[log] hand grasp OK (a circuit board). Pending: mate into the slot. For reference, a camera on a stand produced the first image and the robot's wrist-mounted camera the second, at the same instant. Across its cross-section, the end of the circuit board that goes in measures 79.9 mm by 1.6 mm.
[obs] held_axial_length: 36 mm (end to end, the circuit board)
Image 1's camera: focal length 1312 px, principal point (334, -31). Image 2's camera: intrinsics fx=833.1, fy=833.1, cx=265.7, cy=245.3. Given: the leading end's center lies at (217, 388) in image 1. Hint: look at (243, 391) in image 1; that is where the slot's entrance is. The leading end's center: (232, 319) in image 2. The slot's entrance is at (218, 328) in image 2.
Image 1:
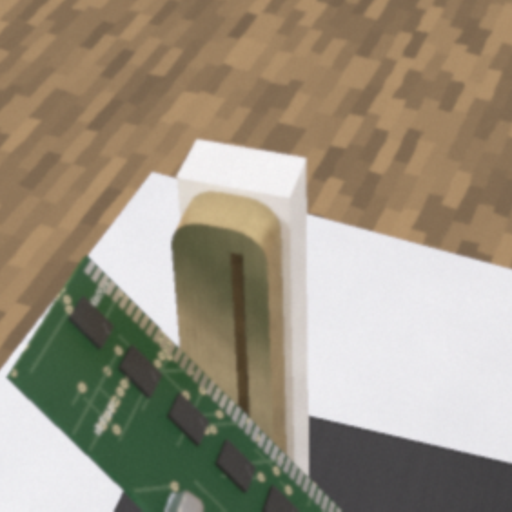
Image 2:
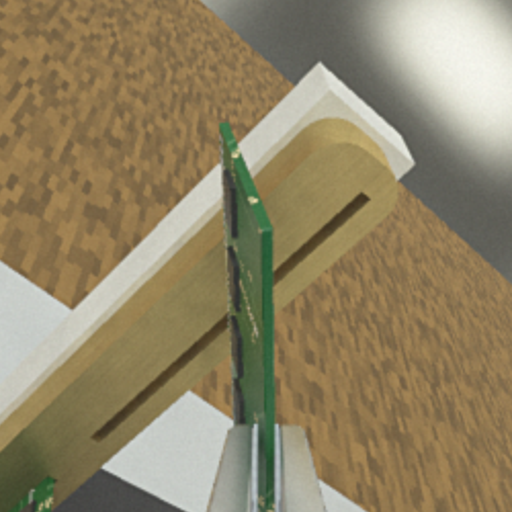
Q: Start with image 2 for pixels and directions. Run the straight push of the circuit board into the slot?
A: Not yet. Swing the circuit board's tail end 6 degrees to the left and 3 degrees away from the viewer, pivoting on its leading end. Turn it 44 degrees clockwise, as seen from its tail end. Shift the circuit board 2.8 mm to the left and 7.3 mm away from the viewer. Then guide it straight in.
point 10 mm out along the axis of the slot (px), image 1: (228, 428)
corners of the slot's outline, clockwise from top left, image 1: (230, 255), (242, 257), (254, 508), (243, 505)
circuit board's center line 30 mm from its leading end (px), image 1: (169, 500)
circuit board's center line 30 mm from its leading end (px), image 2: (263, 430)
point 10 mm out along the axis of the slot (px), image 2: (221, 362)
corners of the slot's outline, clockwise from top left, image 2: (92, 435), (358, 194), (367, 202), (101, 440)
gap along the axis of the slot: 6.3 mm
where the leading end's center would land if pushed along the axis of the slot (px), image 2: (229, 298)
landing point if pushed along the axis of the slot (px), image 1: (226, 365)
